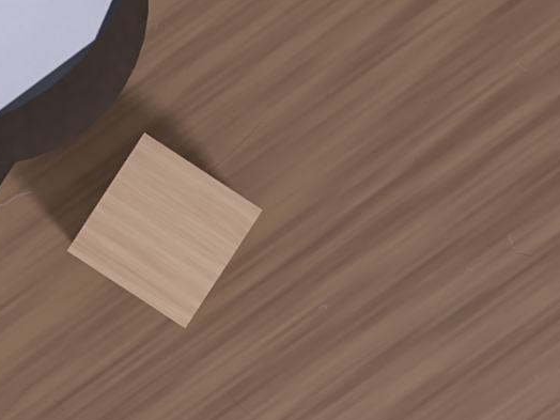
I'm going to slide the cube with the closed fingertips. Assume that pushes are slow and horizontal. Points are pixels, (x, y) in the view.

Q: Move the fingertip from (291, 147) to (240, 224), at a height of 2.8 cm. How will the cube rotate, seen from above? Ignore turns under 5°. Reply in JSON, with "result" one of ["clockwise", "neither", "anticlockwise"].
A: {"result": "clockwise"}
